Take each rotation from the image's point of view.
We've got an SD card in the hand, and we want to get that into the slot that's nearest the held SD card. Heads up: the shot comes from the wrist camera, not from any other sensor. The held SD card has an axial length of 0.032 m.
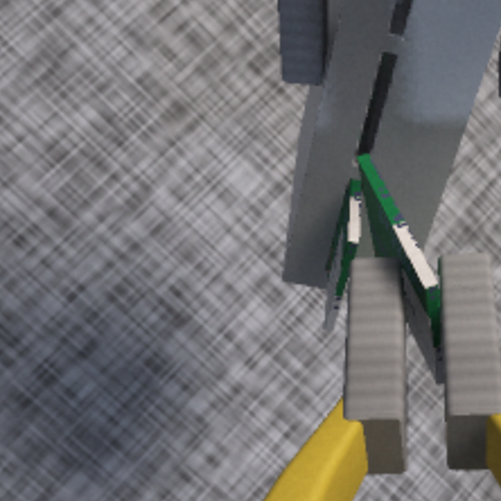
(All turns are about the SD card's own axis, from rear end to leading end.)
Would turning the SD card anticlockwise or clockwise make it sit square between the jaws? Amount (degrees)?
3.0° clockwise
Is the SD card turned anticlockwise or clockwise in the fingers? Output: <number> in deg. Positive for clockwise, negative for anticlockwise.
-3.0
